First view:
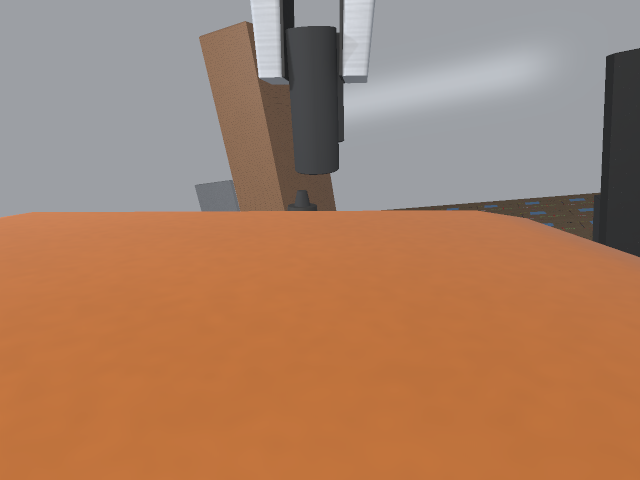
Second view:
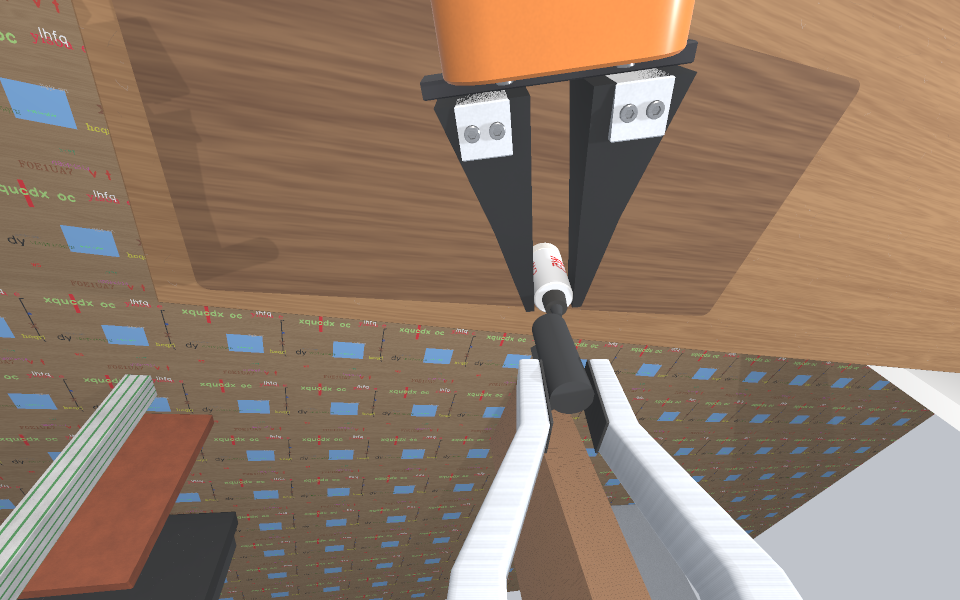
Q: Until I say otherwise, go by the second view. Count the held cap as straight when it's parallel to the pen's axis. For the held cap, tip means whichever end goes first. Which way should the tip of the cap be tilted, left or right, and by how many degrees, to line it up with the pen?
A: Right, 3 degrees

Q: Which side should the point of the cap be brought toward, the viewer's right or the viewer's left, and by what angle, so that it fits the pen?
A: The viewer's right, 3°

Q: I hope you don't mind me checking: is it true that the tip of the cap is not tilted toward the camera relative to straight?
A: Yes

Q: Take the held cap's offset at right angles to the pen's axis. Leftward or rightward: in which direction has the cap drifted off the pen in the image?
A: Leftward

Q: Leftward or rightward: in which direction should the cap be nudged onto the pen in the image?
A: Rightward
